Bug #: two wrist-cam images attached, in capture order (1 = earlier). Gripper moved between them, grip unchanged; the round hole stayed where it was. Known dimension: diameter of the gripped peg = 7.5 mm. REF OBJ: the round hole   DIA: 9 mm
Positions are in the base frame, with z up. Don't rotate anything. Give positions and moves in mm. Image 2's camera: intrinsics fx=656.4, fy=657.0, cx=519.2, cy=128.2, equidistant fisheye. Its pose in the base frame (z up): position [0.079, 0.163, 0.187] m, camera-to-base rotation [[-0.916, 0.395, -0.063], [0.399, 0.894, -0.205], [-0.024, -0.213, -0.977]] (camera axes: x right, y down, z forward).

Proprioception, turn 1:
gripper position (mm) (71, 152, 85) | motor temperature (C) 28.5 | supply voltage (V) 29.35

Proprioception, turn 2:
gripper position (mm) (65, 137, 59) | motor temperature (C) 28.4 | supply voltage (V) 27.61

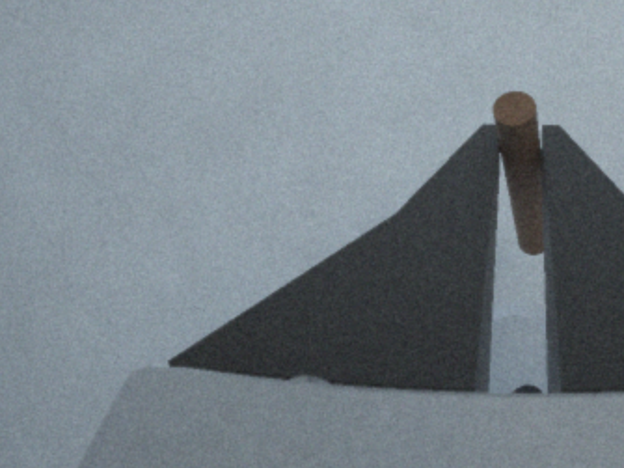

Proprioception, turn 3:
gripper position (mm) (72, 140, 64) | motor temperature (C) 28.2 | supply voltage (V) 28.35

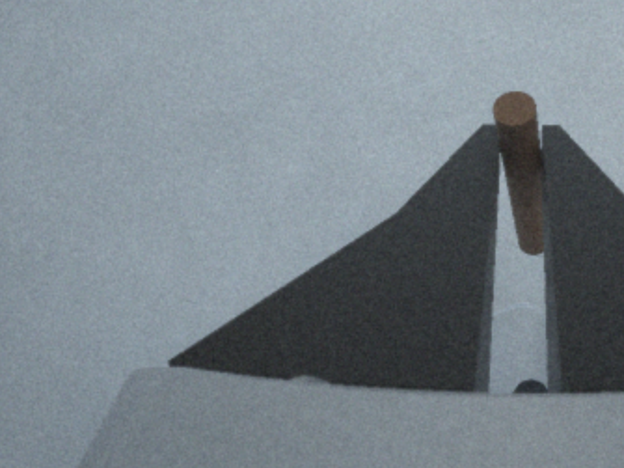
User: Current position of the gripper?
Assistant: (72, 140, 64)
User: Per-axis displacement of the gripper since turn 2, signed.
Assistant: (7, 3, 5)
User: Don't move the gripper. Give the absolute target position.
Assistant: (72, 140, 64)
